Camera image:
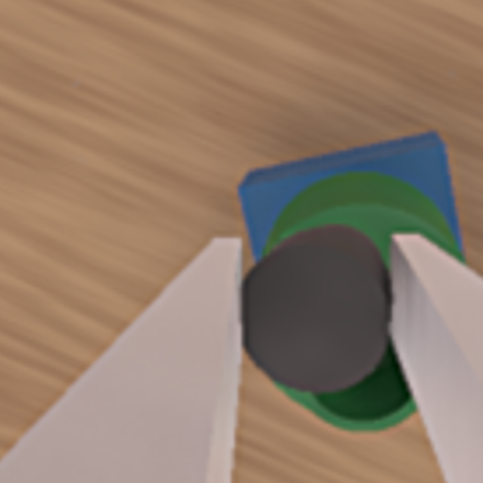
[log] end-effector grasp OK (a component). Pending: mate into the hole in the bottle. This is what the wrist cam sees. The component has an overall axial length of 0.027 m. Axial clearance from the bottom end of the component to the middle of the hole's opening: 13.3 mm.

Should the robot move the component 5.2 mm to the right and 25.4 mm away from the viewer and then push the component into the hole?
No. Tilt the component's back end 8 degrees to the right, pivoting on its leading end. Then make that move, and push it straight in.
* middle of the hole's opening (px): (362, 368)
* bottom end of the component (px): (336, 270)
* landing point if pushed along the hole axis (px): (337, 252)
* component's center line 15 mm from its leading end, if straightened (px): (334, 295)
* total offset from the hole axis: 26.0 mm
